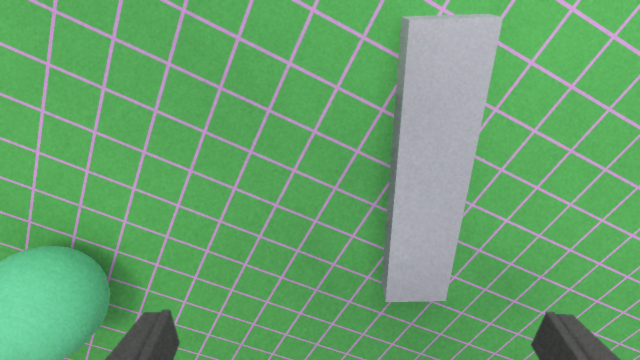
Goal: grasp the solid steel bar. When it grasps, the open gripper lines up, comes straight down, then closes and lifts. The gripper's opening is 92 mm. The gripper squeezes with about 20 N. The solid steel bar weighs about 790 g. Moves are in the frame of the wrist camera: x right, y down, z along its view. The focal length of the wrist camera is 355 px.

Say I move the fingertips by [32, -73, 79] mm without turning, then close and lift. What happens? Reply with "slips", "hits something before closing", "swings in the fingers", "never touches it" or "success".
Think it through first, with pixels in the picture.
Open fingertips: [309, 104] and [501, 106]
Their height above the table: 10 mm
Way in: clear.
The fingers overlap it by 7 mm from their tips.
Width at the pads: 39 mm
Once gripped, the pads press on it about 10° from head-on.
Weight: about 790 g
Center of mass: [427, 182], 43 mm horizontally from the middle of where it's gripped
That's more twist than the pads can resist.
Answer: swings in the fingers

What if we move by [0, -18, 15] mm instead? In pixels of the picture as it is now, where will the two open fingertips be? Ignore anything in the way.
[196, 245] and [506, 247]

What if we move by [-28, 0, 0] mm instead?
[66, 325] and [428, 327]

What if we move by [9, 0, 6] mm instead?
[219, 317] and [559, 319]

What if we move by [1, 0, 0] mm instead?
[180, 325] and [541, 327]

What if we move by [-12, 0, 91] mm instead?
[224, 252] and [404, 253]

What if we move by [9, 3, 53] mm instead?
[251, 279] and [479, 281]
